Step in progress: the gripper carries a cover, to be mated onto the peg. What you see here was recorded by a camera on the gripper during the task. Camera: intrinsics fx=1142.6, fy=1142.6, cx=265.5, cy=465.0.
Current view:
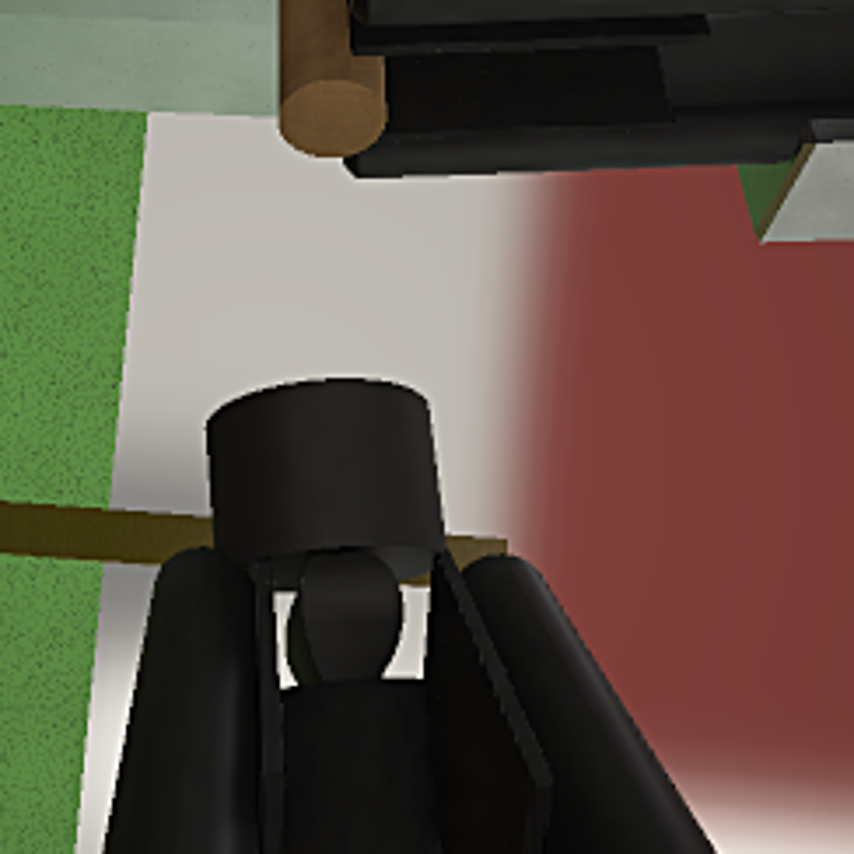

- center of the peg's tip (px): x=331, y=120
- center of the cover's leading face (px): x=316, y=417
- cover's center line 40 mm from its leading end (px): x=356, y=825
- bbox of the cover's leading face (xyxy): [206, 377, 428, 450]
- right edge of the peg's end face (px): x=386, y=119
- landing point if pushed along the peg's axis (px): x=314, y=128
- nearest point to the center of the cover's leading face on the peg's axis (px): x=336, y=411
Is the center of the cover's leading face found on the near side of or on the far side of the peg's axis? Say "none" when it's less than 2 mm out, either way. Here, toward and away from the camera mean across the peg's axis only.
none
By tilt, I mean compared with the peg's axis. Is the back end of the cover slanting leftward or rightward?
It slants rightward.
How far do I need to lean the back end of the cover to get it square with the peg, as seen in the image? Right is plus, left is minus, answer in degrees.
-5°
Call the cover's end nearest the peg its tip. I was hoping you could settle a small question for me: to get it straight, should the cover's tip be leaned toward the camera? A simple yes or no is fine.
No
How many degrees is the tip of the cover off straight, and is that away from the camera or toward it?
11°, toward the camera
